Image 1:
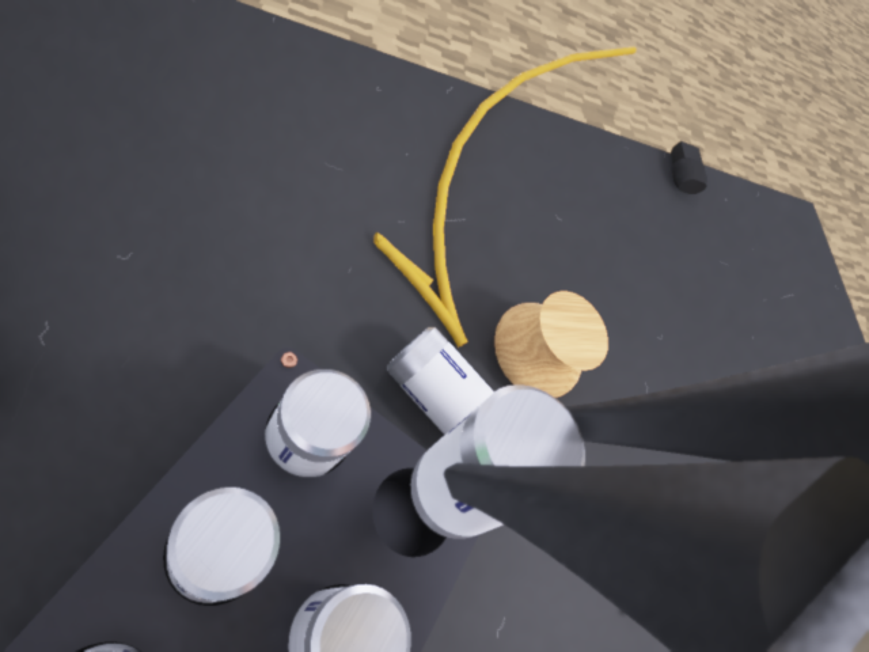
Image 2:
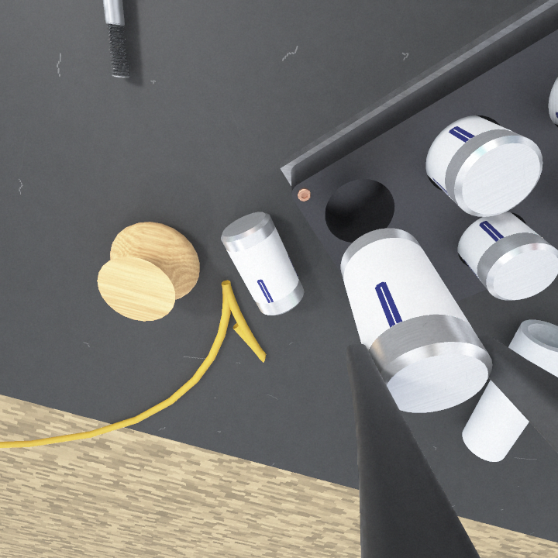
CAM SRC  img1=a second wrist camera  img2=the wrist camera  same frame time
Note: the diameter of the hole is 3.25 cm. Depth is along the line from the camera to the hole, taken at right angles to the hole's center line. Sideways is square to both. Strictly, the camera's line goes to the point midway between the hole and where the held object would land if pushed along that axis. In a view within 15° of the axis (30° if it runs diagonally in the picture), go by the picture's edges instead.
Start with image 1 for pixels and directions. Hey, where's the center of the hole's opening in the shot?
[413, 511]
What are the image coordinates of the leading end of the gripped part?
[453, 490]
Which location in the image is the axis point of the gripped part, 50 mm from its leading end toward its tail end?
[524, 446]
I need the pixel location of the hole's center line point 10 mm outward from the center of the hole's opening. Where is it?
[423, 507]
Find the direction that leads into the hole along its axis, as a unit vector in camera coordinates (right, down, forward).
[-0.39, 0.41, 0.82]
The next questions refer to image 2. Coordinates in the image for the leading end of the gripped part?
[378, 259]
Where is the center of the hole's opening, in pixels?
[359, 212]
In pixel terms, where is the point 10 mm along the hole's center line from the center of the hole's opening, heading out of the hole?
[363, 222]
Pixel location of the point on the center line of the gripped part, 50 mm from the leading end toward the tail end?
[427, 368]
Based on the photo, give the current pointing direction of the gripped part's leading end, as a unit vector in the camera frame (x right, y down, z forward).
[-0.04, -0.63, 0.77]
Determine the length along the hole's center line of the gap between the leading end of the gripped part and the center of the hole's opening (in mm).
39 mm
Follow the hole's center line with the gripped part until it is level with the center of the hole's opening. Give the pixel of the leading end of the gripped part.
[360, 215]
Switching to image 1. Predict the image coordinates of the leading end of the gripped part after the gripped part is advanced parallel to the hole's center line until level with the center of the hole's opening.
[410, 508]
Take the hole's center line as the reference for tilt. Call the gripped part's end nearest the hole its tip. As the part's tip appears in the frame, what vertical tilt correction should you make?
Tip tilted up
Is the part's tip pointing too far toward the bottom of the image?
Yes
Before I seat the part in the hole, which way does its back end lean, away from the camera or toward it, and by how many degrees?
Toward the camera, by 3 degrees.
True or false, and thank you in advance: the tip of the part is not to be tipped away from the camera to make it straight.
True
